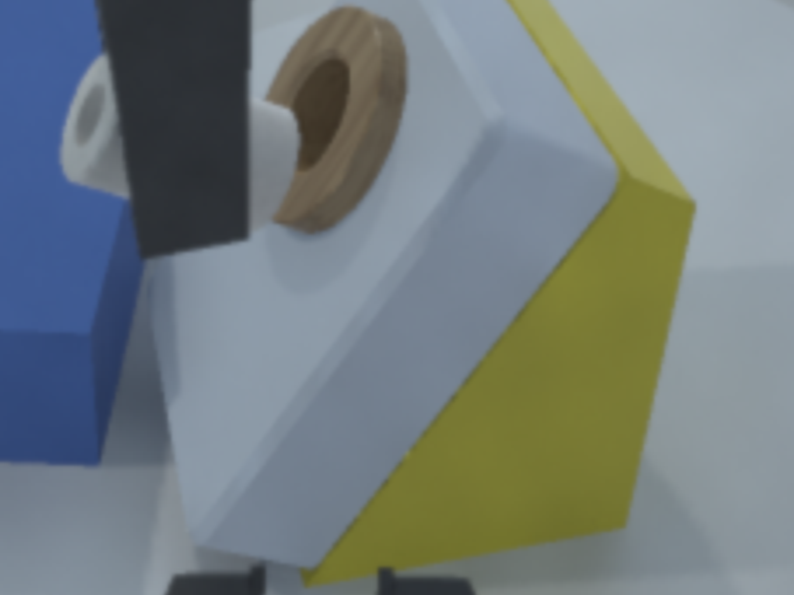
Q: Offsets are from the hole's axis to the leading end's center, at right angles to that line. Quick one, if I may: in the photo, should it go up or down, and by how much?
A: Up, 8.3 mm
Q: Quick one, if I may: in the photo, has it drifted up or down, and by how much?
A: Down, 8.3 mm
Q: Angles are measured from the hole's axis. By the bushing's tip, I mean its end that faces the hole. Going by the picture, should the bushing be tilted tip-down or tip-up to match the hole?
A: tip-down
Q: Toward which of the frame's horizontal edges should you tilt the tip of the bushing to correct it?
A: Toward the bottom edge
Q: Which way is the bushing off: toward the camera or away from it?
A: Toward the camera, 39.9 mm.
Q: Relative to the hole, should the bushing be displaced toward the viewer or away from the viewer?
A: Away from the viewer
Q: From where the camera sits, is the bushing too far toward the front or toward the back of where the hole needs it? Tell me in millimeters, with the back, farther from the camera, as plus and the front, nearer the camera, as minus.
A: -39.9 mm
